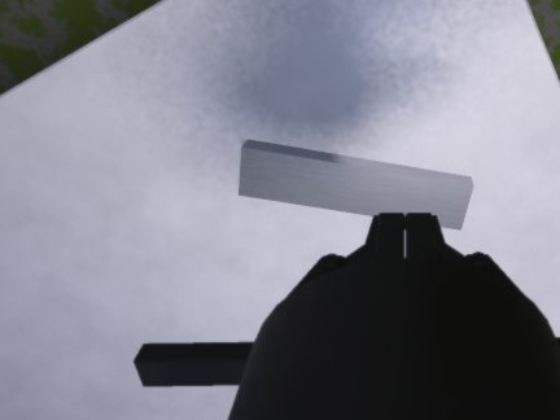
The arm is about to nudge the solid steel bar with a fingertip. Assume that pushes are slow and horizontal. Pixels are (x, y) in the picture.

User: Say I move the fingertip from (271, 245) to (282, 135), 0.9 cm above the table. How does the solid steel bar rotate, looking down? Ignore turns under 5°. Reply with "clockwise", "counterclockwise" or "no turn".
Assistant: clockwise
